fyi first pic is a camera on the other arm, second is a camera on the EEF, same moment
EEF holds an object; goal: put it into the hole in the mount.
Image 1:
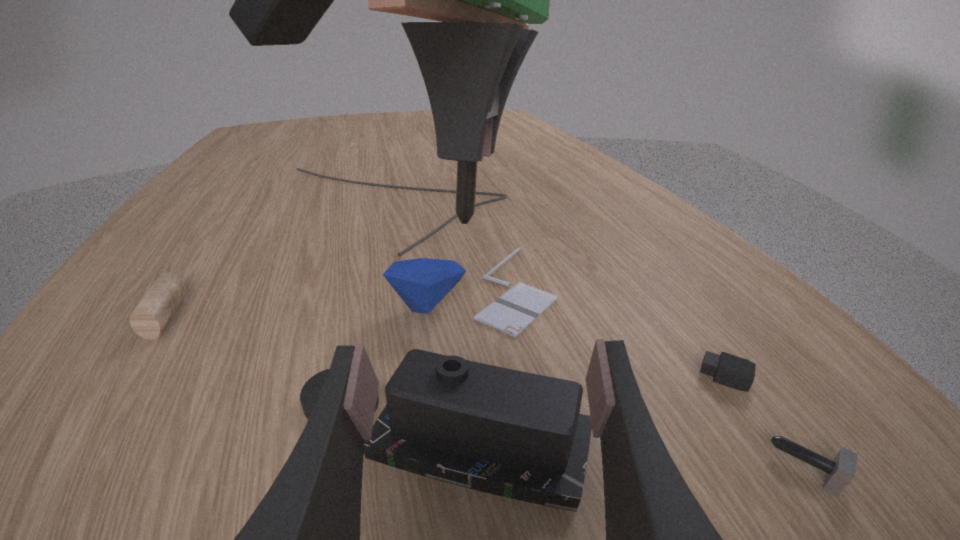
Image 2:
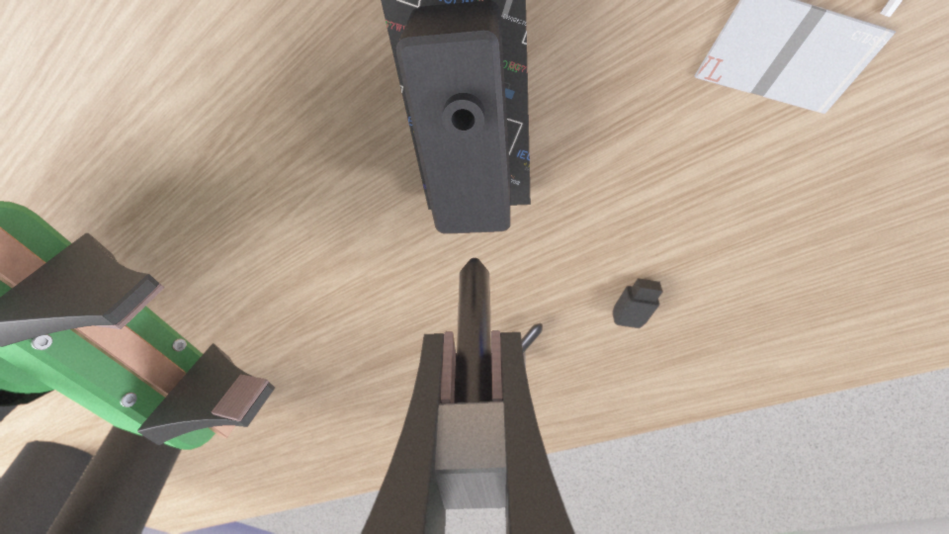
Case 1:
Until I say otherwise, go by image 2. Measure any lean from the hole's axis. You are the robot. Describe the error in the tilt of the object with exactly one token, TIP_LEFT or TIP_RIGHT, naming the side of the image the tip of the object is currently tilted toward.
TIP_LEFT
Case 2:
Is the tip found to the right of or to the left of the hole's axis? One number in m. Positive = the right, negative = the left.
0.0075
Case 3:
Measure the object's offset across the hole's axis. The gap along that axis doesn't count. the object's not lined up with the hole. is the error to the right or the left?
to the right
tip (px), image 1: (464, 222)
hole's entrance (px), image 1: (452, 365)
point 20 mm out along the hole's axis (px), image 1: (452, 329)
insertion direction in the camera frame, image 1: [-0.04, 0.87, 0.48]
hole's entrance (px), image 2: (463, 119)
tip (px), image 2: (474, 261)
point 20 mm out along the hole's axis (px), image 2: (458, 152)
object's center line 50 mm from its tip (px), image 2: (472, 480)
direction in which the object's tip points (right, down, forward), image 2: [0.01, -0.71, 0.70]
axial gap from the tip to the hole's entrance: 0.0648 m
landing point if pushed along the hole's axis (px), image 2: (485, 124)
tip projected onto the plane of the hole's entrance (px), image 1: (461, 356)
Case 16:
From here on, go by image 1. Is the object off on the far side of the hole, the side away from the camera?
Yes
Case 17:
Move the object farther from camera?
No
